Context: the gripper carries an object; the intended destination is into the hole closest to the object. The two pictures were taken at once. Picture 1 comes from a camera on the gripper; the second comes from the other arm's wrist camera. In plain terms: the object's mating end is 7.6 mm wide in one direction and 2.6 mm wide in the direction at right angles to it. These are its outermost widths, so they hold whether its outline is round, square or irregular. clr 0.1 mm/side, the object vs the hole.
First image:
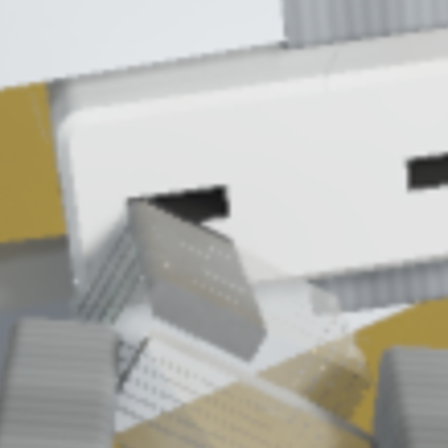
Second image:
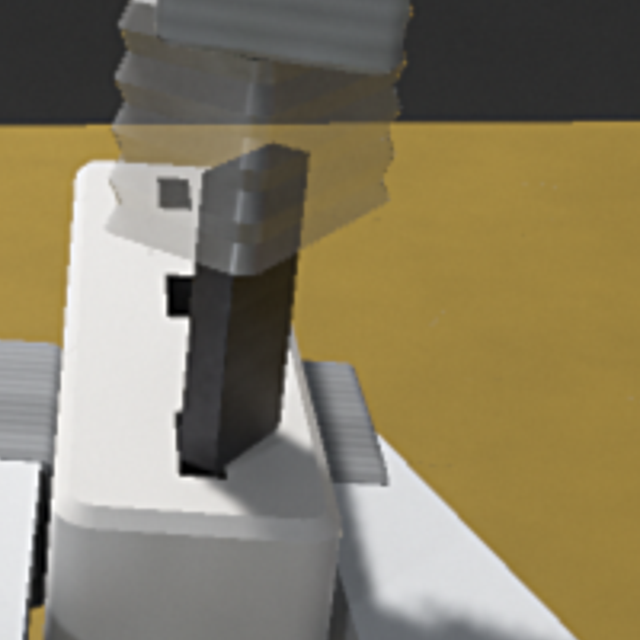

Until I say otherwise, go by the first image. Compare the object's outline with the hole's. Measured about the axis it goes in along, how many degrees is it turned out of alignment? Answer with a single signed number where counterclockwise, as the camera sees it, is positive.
-36 degrees

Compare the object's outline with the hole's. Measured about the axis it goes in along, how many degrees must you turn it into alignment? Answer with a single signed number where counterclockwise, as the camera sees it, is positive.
+36 degrees

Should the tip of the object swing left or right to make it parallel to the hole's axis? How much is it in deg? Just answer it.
0°

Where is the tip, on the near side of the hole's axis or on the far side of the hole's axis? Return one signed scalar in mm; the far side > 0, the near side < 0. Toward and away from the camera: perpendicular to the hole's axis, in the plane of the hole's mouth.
1.8

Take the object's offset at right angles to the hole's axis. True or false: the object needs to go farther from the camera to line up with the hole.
False
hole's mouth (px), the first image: [178, 208]
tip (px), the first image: [181, 230]
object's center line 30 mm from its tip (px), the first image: [236, 405]
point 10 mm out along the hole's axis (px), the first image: [194, 257]
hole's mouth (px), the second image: [199, 444]
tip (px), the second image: [229, 443]
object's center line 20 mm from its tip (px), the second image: [261, 122]
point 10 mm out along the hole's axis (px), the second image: [213, 288]
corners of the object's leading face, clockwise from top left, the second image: [176, 460], [244, 413], [280, 428], [213, 476]
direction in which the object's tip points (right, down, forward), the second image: [-0.06, 0.96, 0.28]
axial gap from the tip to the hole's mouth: 0.1 mm
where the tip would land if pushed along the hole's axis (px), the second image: [229, 446]
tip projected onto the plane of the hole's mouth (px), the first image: [180, 230]
